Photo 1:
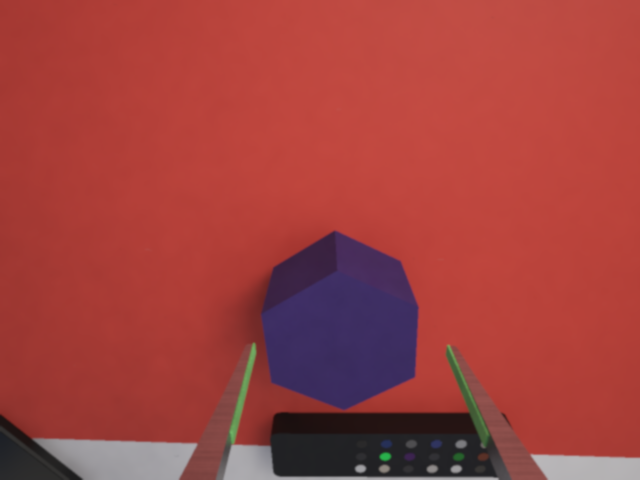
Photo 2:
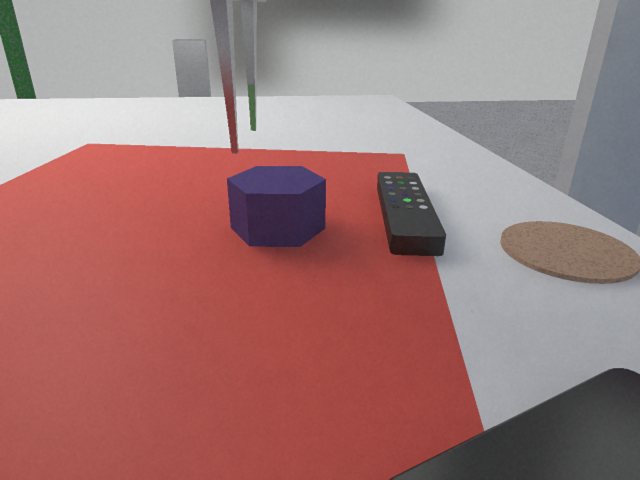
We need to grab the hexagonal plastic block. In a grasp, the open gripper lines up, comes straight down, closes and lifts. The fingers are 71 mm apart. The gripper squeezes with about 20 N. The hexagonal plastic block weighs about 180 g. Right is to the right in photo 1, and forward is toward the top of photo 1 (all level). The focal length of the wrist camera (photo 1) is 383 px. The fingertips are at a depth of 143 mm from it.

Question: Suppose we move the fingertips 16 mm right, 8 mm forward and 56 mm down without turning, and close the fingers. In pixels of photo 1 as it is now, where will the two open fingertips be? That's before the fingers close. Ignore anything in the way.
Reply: (305, 260) and (448, 261)

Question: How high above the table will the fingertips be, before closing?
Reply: 20 mm

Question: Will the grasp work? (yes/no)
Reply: no

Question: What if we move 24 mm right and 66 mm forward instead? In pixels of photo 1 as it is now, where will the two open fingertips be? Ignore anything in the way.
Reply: (320, 175) and (556, 176)

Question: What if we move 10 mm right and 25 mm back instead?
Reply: (284, 397) and (462, 399)

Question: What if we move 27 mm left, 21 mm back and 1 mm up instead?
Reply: (190, 392) and (370, 394)

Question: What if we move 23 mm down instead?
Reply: (264, 312) and (430, 313)

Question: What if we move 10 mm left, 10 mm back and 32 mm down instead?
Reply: (247, 319) and (401, 320)

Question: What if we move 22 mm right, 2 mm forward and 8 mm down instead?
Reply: (315, 332) and (498, 333)
